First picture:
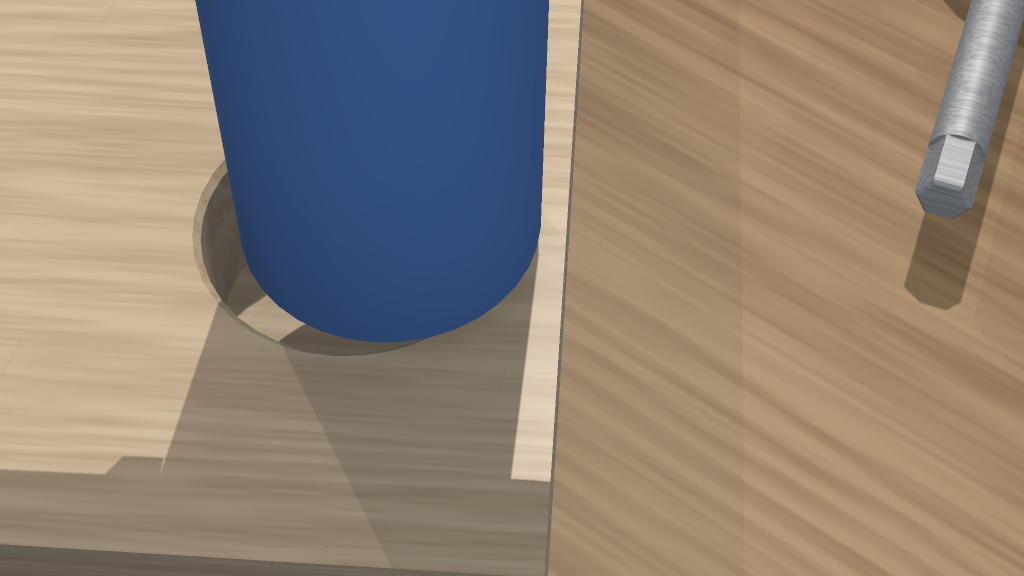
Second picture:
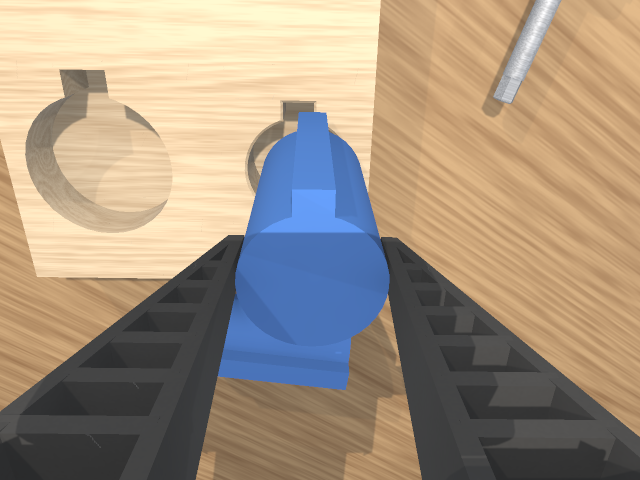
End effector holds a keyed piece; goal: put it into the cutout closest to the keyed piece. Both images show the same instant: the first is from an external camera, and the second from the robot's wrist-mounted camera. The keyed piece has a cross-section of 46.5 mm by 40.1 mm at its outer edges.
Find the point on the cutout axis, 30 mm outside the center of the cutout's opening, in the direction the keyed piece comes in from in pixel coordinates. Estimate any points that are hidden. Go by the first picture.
[335, 70]

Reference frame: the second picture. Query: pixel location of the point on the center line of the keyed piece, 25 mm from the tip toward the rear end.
[311, 202]

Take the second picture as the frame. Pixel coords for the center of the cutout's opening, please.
[298, 171]

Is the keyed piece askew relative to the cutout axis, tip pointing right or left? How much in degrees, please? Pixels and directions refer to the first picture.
0.5° left

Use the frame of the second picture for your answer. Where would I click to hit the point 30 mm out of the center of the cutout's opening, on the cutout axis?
[295, 198]

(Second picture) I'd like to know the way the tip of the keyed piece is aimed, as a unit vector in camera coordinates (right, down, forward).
[-0.02, -0.45, 0.89]

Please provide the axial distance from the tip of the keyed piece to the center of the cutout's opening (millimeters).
3.6

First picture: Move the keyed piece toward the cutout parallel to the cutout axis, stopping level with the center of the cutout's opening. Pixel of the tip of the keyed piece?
[392, 234]

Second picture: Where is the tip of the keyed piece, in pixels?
[311, 178]

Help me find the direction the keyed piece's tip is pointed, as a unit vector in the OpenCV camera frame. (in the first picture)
[-0.01, 0.58, 0.81]

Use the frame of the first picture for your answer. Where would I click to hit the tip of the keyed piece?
[390, 218]

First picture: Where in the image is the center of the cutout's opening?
[353, 223]

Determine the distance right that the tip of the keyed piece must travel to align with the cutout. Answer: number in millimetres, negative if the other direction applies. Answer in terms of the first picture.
-5.0

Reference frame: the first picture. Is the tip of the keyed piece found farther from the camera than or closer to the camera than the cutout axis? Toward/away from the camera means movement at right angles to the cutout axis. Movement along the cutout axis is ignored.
Closer

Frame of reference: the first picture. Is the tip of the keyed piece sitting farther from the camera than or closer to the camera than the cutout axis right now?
Closer

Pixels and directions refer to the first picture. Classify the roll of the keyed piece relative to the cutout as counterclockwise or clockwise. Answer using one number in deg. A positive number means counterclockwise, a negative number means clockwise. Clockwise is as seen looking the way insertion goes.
0.0

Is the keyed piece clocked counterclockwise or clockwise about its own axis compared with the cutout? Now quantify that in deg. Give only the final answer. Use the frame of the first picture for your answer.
0.0°

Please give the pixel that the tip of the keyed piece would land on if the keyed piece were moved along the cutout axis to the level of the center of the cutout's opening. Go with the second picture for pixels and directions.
[311, 175]

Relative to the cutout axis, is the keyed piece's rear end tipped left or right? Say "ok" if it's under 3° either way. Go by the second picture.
ok
